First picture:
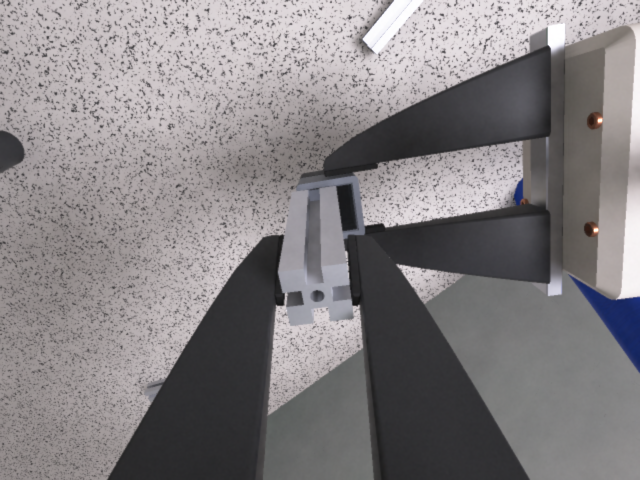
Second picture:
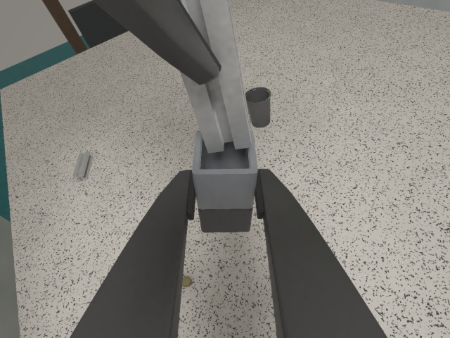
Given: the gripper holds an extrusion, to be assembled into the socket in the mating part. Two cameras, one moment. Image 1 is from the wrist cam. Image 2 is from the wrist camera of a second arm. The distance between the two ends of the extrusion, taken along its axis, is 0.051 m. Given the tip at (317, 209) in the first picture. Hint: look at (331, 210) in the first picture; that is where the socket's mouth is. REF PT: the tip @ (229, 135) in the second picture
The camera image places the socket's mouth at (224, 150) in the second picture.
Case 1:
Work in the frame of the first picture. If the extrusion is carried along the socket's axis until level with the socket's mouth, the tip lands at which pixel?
(317, 207)
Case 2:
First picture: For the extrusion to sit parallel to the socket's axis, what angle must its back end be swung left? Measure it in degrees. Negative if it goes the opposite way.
0
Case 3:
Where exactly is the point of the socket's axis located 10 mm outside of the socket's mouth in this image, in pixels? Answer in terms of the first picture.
(332, 216)
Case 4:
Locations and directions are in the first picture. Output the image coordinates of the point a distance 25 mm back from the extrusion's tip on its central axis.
(317, 242)
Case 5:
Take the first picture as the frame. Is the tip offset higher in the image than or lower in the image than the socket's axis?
Higher
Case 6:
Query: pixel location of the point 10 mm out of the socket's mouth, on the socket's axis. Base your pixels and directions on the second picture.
(224, 128)
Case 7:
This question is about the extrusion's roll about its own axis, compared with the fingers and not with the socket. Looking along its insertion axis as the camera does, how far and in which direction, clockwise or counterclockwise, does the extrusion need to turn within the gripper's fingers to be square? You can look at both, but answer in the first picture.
It needs to turn 8° clockwise in the fingers.
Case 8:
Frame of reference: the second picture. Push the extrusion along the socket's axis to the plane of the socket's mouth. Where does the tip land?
(229, 141)
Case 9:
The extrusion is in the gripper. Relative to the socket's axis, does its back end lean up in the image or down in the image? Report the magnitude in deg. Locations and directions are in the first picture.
11 deg down
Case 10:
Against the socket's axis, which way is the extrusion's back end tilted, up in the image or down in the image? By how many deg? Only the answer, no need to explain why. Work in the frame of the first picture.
11 deg down
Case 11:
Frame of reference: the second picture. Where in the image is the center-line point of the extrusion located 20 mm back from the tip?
(217, 86)
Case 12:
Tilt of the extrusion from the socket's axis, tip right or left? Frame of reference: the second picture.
Right
